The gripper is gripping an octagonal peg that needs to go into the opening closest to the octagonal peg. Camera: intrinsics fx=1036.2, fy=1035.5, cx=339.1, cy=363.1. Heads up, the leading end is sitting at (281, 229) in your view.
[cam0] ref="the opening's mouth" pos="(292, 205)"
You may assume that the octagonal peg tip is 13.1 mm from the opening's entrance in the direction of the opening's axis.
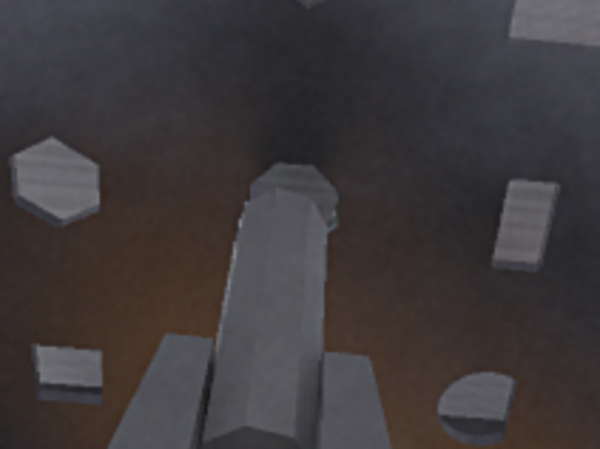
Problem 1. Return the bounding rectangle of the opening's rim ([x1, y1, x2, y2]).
[249, 165, 336, 244]
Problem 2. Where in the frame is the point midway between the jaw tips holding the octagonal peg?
(264, 379)
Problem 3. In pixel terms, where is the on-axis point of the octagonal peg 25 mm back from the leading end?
(272, 308)
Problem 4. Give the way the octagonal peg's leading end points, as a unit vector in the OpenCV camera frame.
[0.01, -0.58, 0.82]
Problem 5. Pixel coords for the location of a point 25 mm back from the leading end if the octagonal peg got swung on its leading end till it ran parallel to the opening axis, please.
(272, 308)
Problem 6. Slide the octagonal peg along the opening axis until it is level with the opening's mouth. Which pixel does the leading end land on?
(285, 194)
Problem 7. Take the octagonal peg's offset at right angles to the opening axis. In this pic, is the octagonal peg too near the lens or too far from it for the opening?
Too near
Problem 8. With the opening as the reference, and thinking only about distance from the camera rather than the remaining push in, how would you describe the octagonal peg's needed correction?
Further from the camera
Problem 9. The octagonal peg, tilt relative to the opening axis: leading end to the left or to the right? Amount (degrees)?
0°
